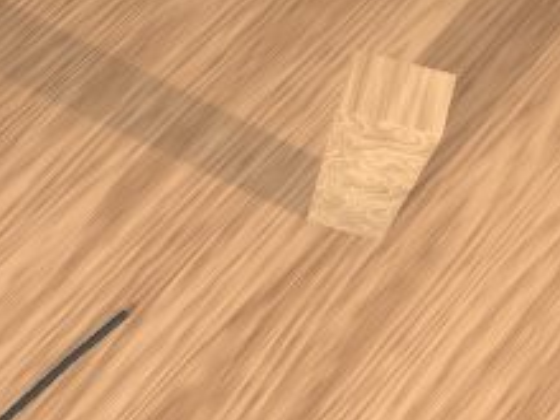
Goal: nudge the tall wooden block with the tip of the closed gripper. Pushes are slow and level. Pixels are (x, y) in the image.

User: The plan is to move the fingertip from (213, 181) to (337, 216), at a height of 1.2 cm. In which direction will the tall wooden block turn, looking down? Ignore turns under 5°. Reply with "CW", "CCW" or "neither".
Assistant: CCW
